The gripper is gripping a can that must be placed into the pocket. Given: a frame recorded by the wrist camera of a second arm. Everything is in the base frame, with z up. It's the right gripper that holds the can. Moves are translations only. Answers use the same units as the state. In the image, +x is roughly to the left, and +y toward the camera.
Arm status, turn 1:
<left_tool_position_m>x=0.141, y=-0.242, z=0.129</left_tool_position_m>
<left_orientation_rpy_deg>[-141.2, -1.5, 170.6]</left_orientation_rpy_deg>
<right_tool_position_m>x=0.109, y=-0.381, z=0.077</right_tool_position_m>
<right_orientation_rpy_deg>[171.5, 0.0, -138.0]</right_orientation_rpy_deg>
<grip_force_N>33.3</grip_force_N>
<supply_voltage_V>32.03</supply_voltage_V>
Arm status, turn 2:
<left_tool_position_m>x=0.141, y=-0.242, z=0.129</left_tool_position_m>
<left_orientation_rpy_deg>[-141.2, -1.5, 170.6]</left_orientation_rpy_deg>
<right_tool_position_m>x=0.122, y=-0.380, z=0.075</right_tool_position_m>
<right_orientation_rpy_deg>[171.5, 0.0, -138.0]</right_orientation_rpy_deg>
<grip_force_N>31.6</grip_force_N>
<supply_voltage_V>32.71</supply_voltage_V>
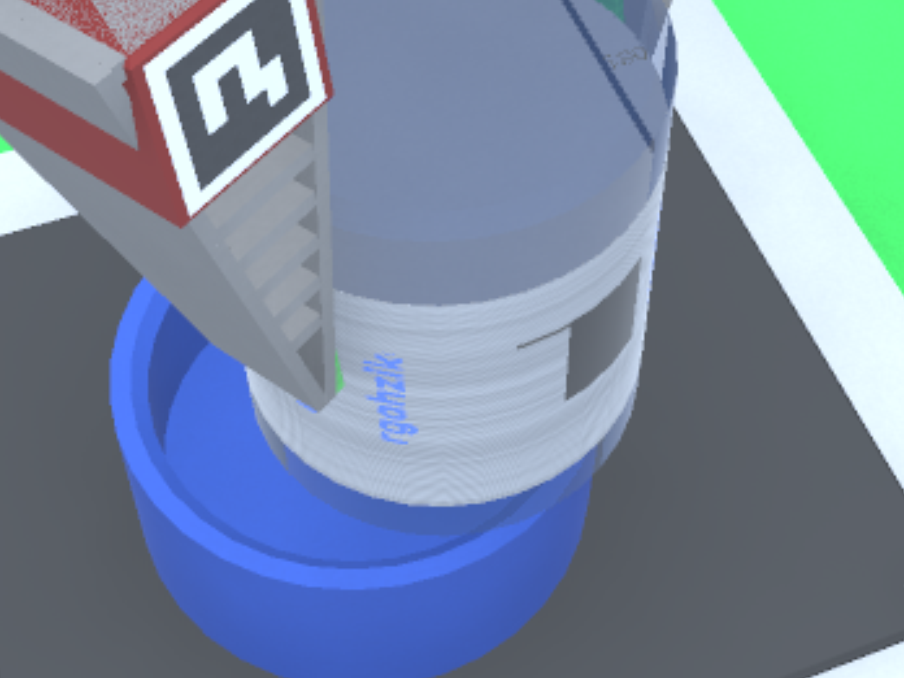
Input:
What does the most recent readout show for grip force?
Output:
31.6 N
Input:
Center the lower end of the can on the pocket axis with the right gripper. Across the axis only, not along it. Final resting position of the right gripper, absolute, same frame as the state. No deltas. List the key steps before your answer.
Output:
Now at x=0.122, y=-0.380, z=0.075
Move by x=0.010, y=-0.005, z=0.000
x: 0.122 + 0.010 = 0.132
y: -0.380 - 0.005 = -0.385
z: 0.075 + 0.000 = 0.075
Answer: x=0.132, y=-0.385, z=0.075
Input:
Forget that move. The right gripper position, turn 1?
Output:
x=0.109, y=-0.381, z=0.077
